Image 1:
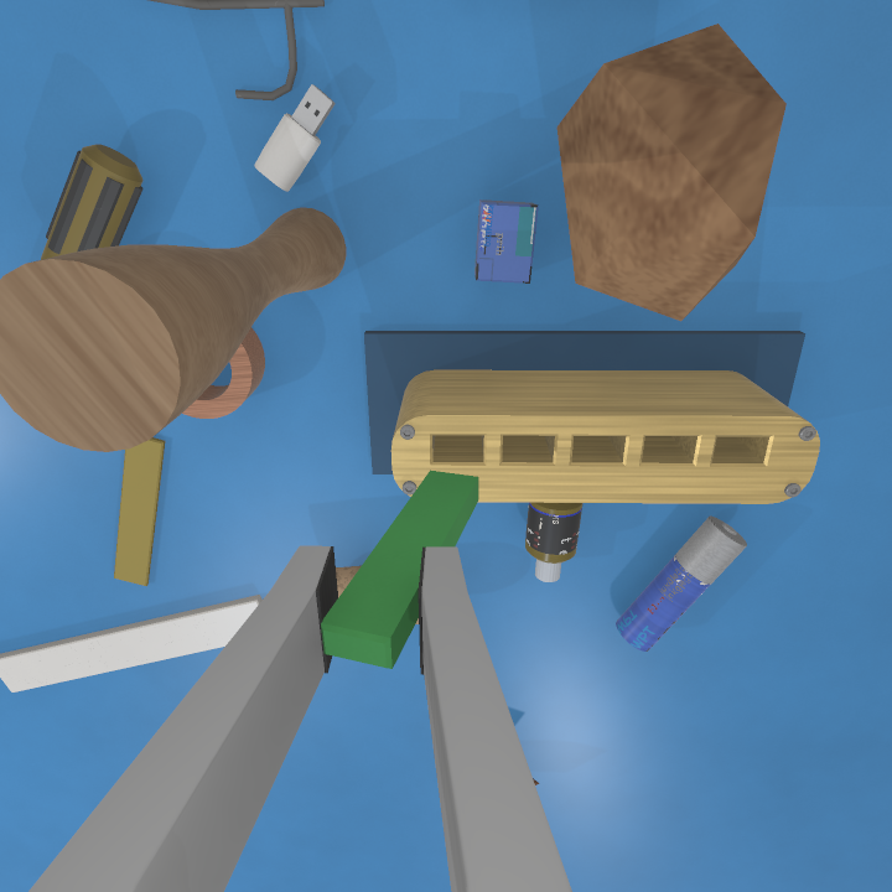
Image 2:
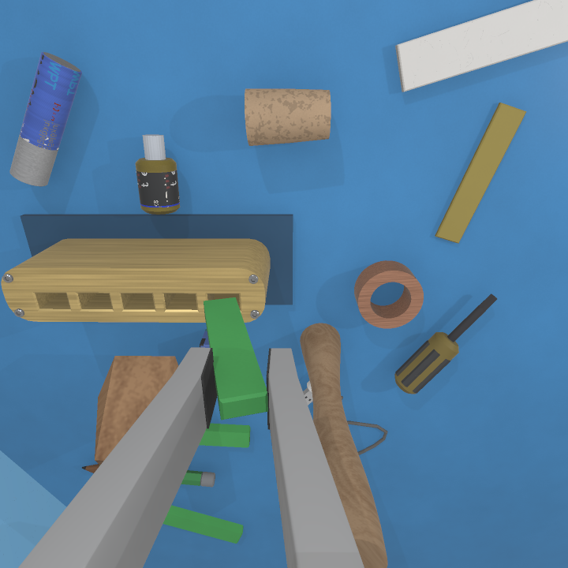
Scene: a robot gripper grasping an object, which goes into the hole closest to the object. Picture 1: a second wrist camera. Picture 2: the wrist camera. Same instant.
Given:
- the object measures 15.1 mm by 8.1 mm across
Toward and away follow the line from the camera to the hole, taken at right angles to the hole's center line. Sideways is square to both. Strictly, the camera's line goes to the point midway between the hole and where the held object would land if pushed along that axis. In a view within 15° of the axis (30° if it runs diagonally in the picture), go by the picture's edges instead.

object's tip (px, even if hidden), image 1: (455, 484)
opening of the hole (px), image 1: (458, 449)
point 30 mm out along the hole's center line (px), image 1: (458, 495)
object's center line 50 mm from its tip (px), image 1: (395, 582)
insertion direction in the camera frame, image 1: [0.02, -0.41, 0.91]
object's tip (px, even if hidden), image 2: (220, 305)
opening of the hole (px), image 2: (223, 302)
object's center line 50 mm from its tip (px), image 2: (234, 366)
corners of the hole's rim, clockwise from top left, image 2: (206, 294), (238, 294), (239, 310), (208, 310)
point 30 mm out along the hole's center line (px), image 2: (212, 333)
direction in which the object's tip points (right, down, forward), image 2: [-0.25, -0.39, 0.89]
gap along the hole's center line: 13.5 mm
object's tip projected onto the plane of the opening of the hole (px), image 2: (224, 293)
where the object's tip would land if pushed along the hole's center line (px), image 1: (455, 464)

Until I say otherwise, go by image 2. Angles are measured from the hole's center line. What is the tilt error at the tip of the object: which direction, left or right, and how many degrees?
Left, 14°

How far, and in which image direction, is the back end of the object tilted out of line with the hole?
14° to the right

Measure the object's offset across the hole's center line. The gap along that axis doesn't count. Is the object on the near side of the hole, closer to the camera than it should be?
Yes

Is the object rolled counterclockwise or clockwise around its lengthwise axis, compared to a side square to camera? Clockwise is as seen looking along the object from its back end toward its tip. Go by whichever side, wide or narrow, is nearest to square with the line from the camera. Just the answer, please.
clockwise

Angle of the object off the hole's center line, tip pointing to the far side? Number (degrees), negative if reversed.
7

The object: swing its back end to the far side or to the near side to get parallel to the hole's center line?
far side
